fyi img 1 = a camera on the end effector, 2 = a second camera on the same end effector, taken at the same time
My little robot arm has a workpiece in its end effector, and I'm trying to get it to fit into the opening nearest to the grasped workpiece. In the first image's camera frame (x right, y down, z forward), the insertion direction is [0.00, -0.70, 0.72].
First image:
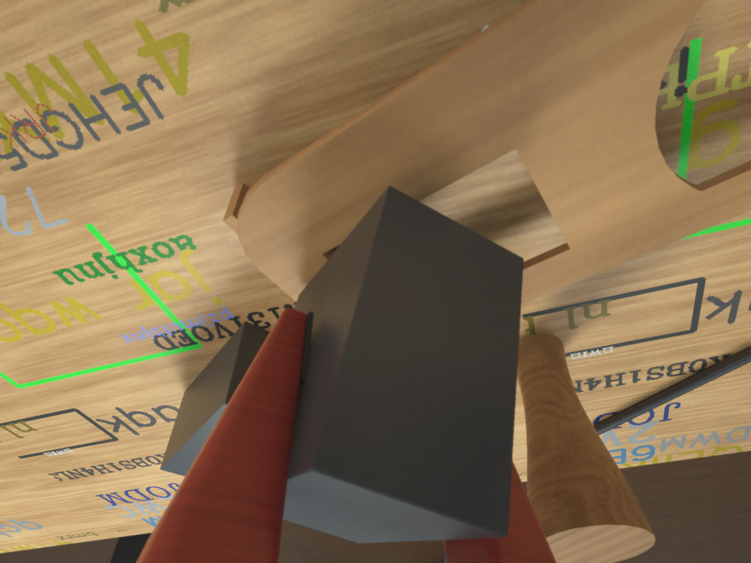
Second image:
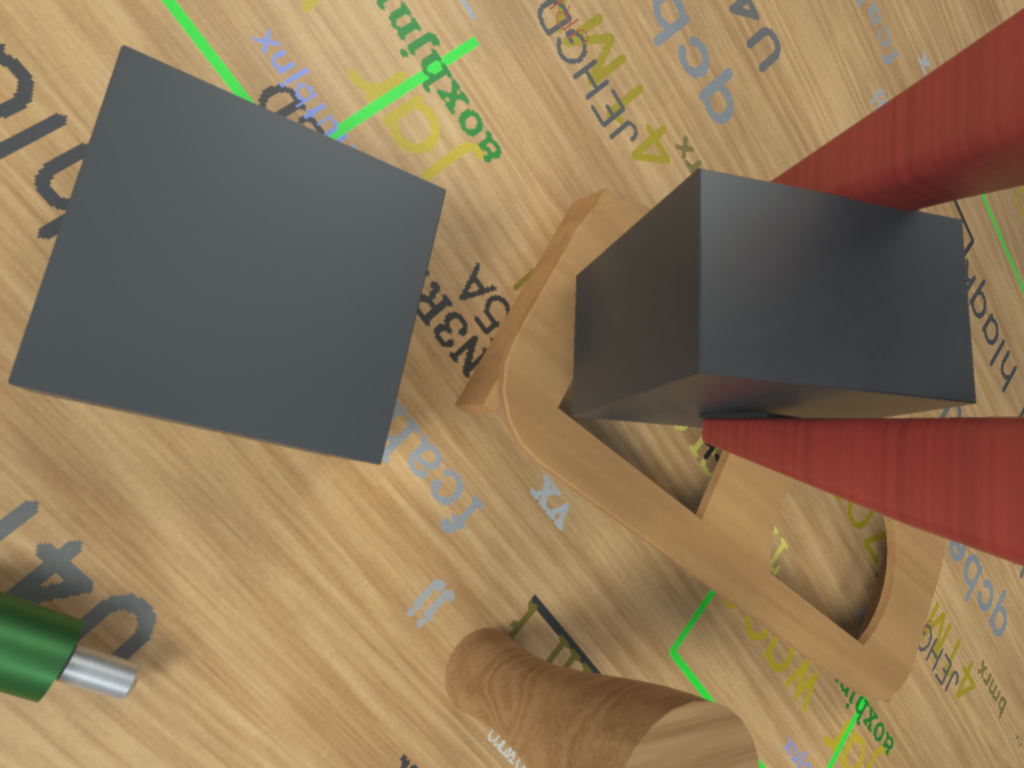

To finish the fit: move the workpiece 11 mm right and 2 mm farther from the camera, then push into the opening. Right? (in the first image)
No. Swing the workpiece's rear end 13.4° right and 9.5° closer to the camera, pivoting on its leading end. Roll it 26.9° clockwise, as seen from its rear end. Then make that move, and push it straight in.

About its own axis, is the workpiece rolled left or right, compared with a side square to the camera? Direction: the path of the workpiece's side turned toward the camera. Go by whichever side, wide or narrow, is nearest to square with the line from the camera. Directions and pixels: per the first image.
right
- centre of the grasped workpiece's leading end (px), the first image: [397, 277]
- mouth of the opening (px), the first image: [445, 251]
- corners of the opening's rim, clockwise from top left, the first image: [322, 254], [515, 148], [570, 249], [394, 326]
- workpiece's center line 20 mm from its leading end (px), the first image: [377, 360]
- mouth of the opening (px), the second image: [662, 408]
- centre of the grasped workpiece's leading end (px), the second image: [676, 356]
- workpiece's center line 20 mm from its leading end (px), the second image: [730, 334]
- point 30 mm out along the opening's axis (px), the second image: [774, 406]
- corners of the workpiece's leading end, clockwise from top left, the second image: [575, 276], [770, 303], [773, 434], [571, 416]
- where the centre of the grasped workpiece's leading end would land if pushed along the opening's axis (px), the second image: [647, 360]
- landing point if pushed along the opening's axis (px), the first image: [395, 250]
